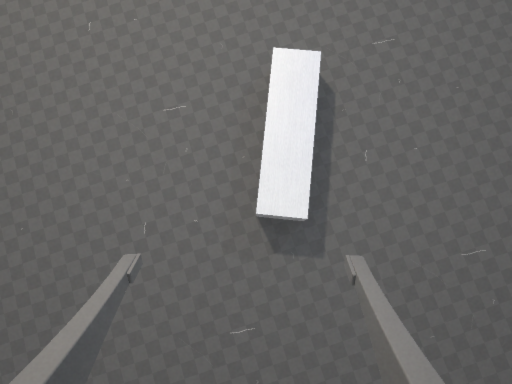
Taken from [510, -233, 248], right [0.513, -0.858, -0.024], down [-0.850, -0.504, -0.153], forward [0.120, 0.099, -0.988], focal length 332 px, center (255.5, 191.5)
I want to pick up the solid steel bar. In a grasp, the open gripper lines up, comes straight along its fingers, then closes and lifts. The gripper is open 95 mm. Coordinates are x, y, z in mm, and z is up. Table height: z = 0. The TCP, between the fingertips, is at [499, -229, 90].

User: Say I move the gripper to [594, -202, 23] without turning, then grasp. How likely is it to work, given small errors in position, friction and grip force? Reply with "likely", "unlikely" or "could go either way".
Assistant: could go either way

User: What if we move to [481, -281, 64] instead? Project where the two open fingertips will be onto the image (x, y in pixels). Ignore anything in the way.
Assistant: [223, 337] and [405, 339]

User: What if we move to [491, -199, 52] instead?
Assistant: [117, 240] and [278, 241]

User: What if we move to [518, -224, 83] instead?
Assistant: [160, 219] and [351, 220]

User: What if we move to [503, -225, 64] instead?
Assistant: [158, 247] and [331, 248]
